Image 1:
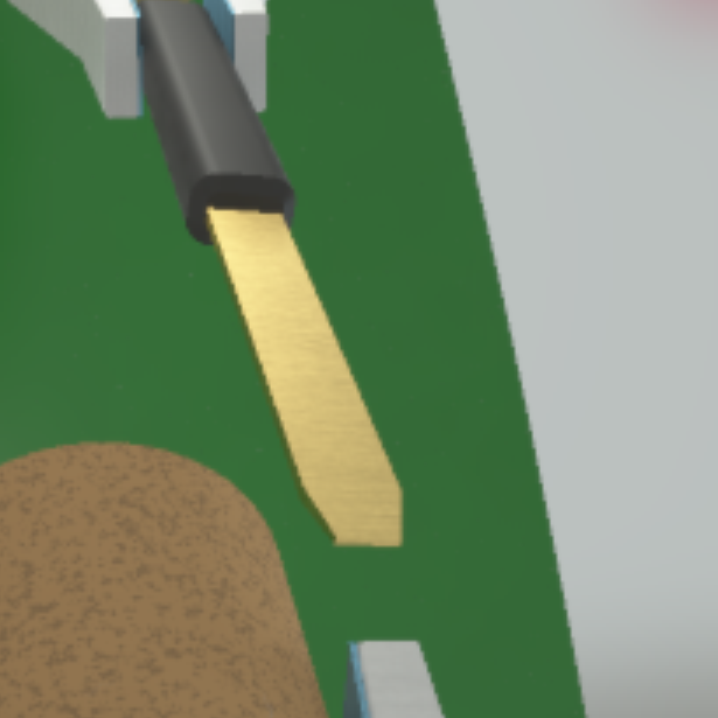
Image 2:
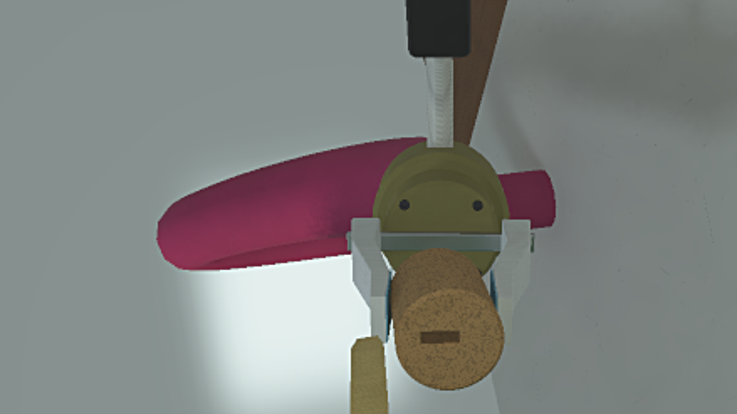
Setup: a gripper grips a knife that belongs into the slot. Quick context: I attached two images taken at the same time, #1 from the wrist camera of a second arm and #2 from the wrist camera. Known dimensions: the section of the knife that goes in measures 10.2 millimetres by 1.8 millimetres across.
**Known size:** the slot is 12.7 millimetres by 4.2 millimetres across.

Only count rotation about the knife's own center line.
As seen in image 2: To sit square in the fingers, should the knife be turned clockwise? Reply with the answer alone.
yes

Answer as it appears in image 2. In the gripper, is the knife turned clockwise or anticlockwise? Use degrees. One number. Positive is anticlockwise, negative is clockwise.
8

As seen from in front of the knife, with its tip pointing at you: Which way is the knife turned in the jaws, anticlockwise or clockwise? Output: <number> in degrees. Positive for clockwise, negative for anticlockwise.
8
